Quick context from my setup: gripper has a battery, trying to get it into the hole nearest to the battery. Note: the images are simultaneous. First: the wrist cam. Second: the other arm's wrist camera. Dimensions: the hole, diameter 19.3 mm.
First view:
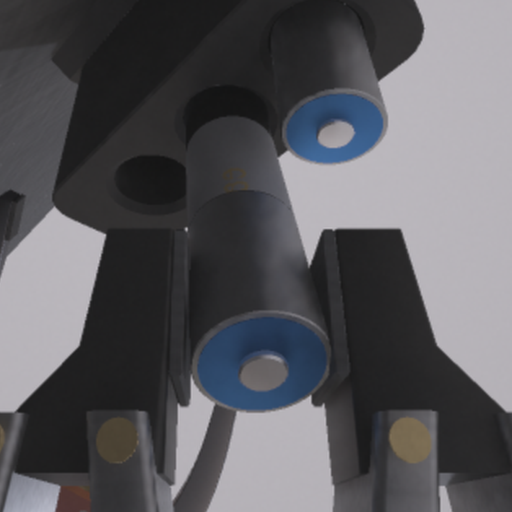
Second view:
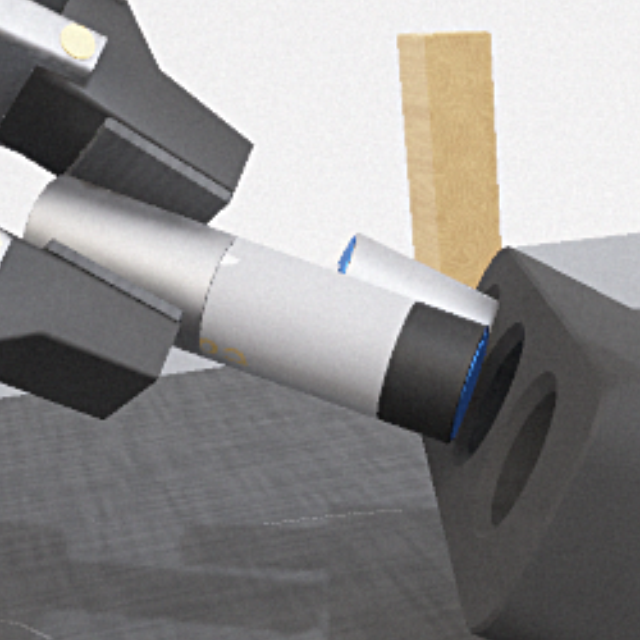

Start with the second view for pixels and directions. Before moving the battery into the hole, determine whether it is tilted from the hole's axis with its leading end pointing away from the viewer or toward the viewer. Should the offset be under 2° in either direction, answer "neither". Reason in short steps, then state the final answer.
If it were straight, the battery would be seen about 78° from end-on
It's seen about 94° from end-on
Its rear end leans 94 - 78 = 16° away from the viewer, so its leading end points toward the viewer
Answer: toward
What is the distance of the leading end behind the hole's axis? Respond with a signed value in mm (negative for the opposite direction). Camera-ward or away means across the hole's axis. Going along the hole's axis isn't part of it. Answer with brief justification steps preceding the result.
The second view: leading end at [470, 386], hole at [487, 394]
The first view: leading end at [227, 131], hole at [225, 123]
Let g be the gap along the axis, d the offset away from the second view's camera, and s the offset downward in the second view
s ≈ 0.0 mm
In the second view it looks 2.7 mm out along the axis: 0.97 g + 0.22 d = 2.7
In the first view it looks 1.6 mm out along the axis: 0.69 g - 0.63 d - 0.36 s = 1.6
Solving: g = 2.7 mm, d = 0.4 mm
Answer: 0.4
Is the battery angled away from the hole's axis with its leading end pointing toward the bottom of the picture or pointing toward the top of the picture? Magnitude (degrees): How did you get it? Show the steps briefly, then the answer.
Leading end at [470, 386]
50 mm back along its center line: [146, 270]
If it were straight, that would be at [139, 230]
The difference has a component of 34.6 px toward the bottom of the picture
At about 7.17 px/mm, that's 34.6 / 7.17 = 4.8 mm
Its rear end leans asin(4.8 / 50) = 6° that way, so its leading end points toward the top of the picture
Answer: up, 6°
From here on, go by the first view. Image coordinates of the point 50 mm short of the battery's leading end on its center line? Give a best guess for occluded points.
[250, 286]
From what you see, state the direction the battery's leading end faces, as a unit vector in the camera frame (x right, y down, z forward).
[-0.06, -0.47, 0.88]
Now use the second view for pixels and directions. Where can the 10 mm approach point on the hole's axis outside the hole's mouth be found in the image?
[426, 365]
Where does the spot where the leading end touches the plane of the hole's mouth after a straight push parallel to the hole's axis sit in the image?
[486, 393]
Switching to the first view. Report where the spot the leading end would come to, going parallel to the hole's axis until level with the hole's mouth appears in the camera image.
[226, 122]
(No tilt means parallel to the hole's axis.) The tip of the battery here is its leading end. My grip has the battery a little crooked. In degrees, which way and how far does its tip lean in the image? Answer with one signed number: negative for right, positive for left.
3°
